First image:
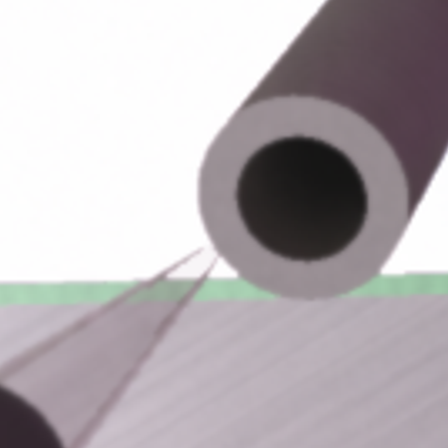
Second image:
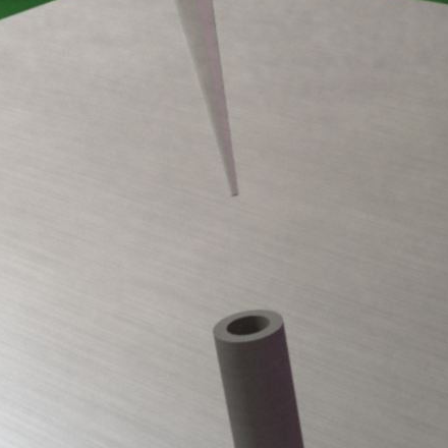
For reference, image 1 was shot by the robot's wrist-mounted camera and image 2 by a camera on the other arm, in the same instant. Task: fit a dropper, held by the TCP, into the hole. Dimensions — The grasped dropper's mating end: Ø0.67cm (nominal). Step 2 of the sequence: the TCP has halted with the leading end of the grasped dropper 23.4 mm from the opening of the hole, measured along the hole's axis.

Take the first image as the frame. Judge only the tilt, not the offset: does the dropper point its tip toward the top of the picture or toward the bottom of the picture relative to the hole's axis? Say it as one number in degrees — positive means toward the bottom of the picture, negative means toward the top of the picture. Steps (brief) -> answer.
Tip at (206, 257)
20 mm back along its center line: (92, 362)
If it were straight, that would be at (129, 364)
The difference has a component of 3.1 px toward the top of the picture
At about 19.87 px/mm, that's 3.1 / 19.87 = 0.2 mm
Its tail end leans asin(0.2 / 20) = 1° that way, so its tip points toward the bottom of the picture
Answer: 1
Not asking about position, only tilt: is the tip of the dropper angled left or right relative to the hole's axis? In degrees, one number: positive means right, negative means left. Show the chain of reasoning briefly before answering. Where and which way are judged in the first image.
Tip at (206, 257)
20 mm back along its center line: (92, 362)
If it were straight, that would be at (129, 364)
The difference has a component of 36.8 px left
At about 21.03 px/mm, that's 36.8 / 21.03 = 1.7 mm
Its tail end leans asin(1.7 / 20) = 5° that way, so its tip points right
Answer: 5
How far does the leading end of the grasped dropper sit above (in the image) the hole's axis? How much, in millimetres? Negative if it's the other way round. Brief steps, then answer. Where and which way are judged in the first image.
Tip at (206, 257), hole at (302, 199)
Gap along the axis ≈ 23.4 mm
Pushed straight in, it lands at (279, 156)
Its miss has a component of 43.0 px toward the top of the picture
Scale that way ≈ 16.2 px/mm
Offset = 43.0 / 16.2 = 2.7 mm
Answer: 2.7
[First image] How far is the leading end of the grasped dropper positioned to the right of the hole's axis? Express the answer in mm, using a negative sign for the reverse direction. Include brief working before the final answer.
Tip at (206, 257), hole at (302, 199)
Gap along the axis ≈ 23.4 mm
Pushed straight in, it lands at (279, 156)
Its miss has a component of 19.4 px left
Scale that way ≈ 16.78 px/mm
Offset = 19.4 / 16.78 = 1.2 mm
Answer: -1.2
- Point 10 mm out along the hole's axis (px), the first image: (274, 241)
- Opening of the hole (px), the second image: (247, 325)
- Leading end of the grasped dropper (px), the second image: (235, 195)
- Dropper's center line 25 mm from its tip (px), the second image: (204, 52)
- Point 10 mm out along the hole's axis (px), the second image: (238, 273)
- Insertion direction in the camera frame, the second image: [0.16, 0.96, 0.23]
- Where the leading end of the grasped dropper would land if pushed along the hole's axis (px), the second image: (256, 318)
